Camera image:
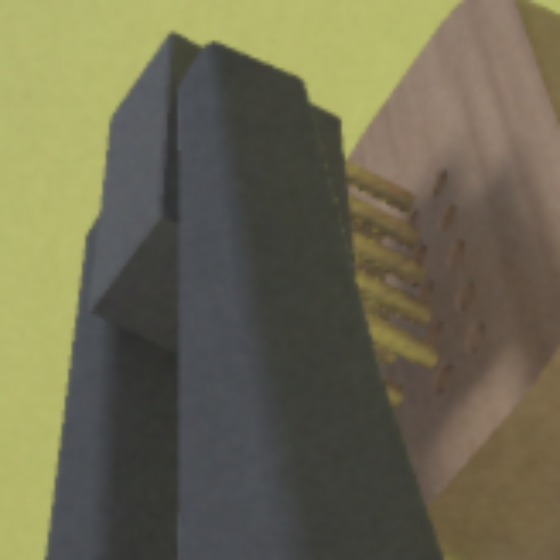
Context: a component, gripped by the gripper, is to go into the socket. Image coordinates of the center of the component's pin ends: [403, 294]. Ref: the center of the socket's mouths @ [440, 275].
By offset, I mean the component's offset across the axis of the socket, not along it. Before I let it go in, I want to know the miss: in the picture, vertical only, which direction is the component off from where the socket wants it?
Down

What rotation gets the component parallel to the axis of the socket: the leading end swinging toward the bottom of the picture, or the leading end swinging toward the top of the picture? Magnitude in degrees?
4° up

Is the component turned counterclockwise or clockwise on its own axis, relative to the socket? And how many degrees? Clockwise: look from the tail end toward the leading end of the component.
0°

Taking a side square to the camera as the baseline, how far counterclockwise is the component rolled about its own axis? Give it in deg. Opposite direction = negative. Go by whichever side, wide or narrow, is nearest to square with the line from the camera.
-34

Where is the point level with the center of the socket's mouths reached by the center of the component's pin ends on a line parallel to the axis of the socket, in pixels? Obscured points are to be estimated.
[431, 306]

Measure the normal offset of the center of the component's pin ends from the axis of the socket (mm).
2.8
